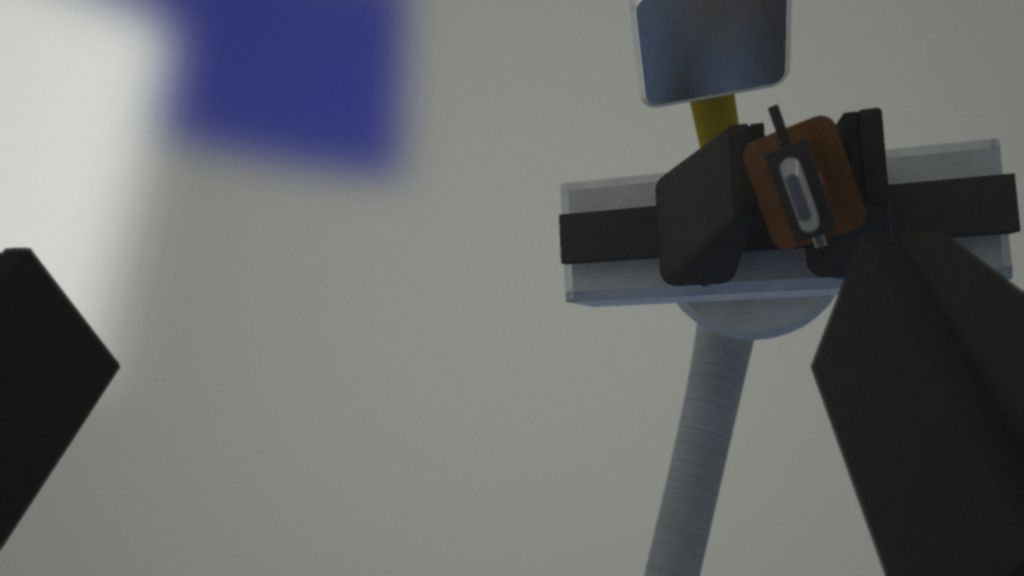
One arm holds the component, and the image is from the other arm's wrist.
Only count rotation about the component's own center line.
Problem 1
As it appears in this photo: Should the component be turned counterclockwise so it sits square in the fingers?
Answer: no
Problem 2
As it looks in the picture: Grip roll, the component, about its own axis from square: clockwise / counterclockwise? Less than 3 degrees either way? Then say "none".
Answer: counterclockwise
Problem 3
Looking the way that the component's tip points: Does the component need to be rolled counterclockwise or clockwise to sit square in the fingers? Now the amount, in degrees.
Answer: 16 degrees counterclockwise
